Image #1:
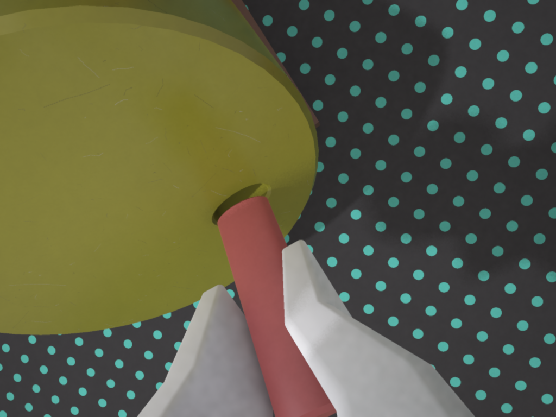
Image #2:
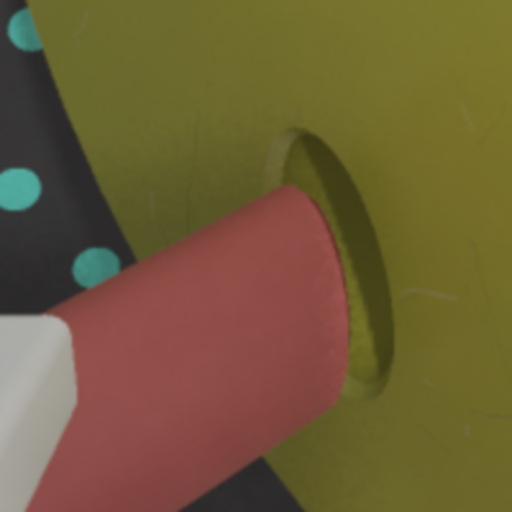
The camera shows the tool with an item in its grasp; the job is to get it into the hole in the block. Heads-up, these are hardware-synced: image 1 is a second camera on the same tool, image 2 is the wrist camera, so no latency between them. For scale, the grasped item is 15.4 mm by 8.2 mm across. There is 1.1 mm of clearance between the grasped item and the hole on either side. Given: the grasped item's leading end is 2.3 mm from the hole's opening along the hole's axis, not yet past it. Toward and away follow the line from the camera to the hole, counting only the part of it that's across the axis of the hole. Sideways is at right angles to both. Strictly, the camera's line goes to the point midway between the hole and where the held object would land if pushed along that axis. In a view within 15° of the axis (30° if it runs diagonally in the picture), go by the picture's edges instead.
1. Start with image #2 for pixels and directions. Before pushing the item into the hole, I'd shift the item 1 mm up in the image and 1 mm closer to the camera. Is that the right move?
Not yet. That move goes the wrong way. Swing the item's rear end 4 degrees farther from the camera, pivoting on its tip. Twist it 4 degrees counterclockwise, as seen from its rear end. Shift the item 1 mm up in the image and 1 mm farther from the camera. Then guide it straight in.
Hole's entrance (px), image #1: [241, 205]
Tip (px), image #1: [241, 209]
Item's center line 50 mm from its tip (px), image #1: [309, 400]
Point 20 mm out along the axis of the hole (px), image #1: [268, 264]
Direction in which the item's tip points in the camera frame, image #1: [-0.32, -0.75, 0.58]
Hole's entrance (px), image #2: [327, 266]
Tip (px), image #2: [315, 292]
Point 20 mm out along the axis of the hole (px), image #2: [49, 442]
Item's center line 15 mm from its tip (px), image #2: [110, 416]
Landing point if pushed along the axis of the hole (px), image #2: [344, 274]
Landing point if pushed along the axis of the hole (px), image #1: [238, 202]
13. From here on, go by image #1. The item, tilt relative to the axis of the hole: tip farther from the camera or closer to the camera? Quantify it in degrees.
Farther, 1 degree
